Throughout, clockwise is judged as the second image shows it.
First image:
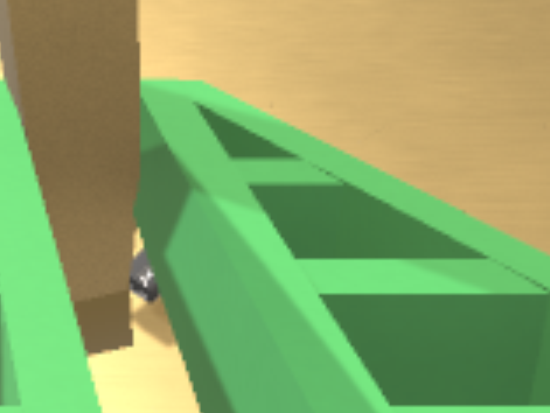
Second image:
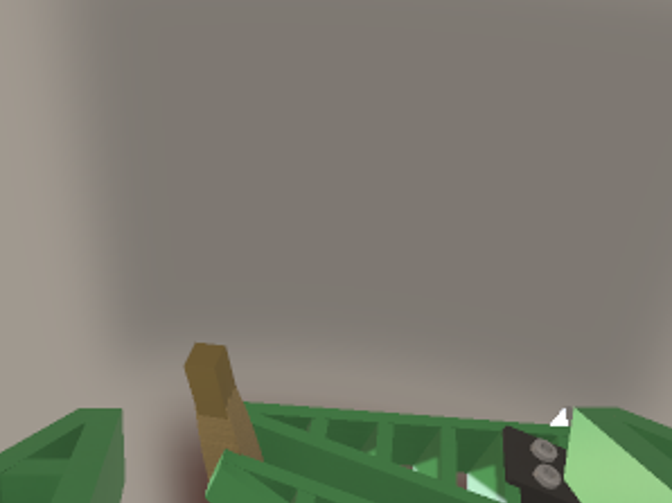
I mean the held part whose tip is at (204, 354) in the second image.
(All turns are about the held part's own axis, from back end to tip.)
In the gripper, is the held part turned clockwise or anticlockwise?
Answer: Clockwise

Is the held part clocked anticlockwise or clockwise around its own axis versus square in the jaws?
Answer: Clockwise
